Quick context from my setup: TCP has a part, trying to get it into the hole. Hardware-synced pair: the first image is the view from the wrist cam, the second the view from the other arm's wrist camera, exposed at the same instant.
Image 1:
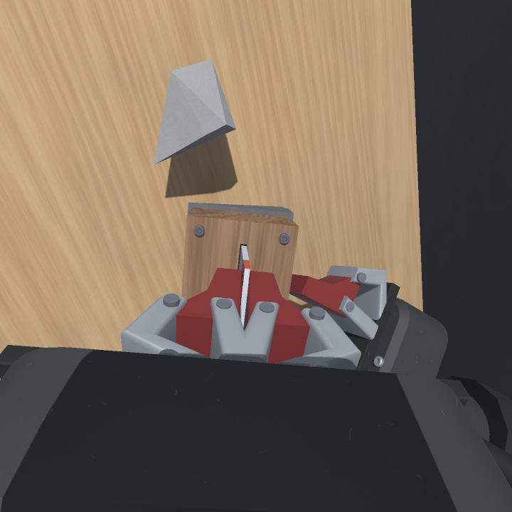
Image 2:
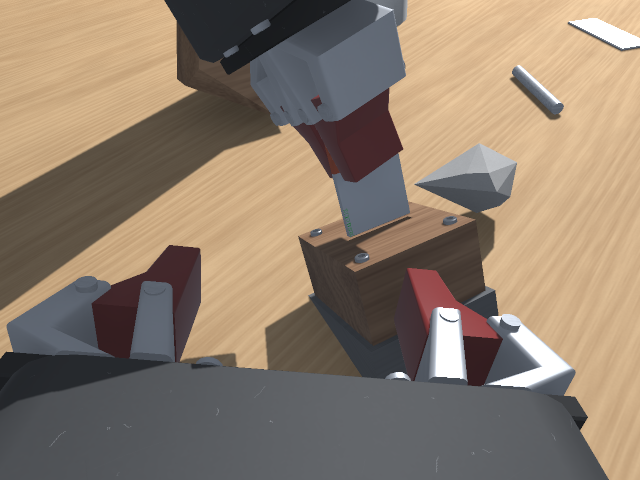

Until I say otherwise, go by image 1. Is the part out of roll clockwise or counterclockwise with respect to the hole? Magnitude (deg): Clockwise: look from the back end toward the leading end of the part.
0°
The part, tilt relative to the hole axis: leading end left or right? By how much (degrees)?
0°
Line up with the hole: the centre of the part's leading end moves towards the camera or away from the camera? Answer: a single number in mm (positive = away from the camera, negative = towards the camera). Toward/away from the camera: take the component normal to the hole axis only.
0.1
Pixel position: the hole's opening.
(240, 272)
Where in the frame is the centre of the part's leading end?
(240, 273)
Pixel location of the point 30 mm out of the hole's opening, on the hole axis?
(243, 298)
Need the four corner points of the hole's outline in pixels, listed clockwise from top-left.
(240, 243), (247, 244), (241, 299), (234, 299)
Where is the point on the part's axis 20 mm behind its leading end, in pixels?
(242, 290)
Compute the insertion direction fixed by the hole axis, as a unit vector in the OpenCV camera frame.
[-0.07, -0.26, 0.96]
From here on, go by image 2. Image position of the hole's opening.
(380, 229)
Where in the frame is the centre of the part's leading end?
(379, 224)
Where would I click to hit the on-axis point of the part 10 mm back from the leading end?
(373, 196)
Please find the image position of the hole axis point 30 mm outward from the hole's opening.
(361, 143)
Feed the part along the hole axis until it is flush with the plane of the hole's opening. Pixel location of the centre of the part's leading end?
(380, 229)
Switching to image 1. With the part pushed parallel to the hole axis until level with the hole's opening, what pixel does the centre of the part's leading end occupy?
(240, 272)
